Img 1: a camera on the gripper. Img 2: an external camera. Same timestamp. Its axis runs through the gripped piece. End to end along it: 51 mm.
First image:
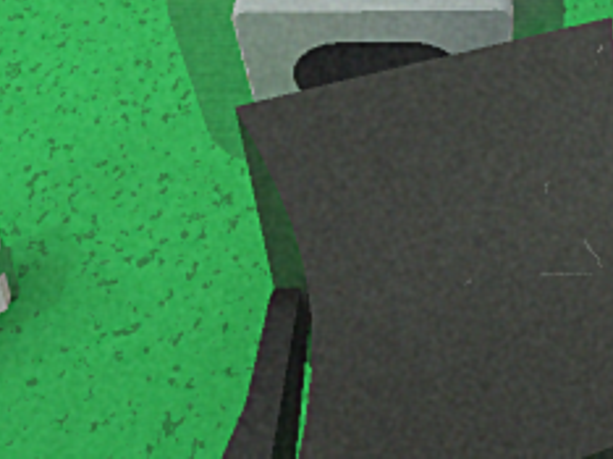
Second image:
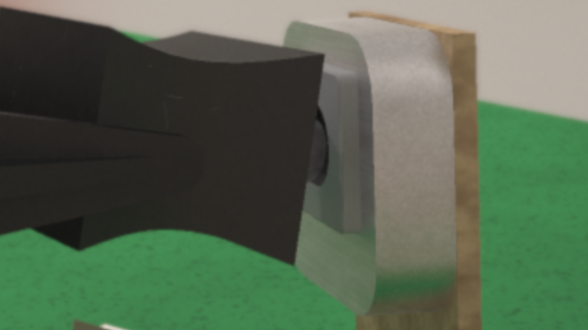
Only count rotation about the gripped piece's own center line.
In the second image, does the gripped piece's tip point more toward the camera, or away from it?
Away
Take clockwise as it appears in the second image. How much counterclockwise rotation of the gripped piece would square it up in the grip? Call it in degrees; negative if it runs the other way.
-2
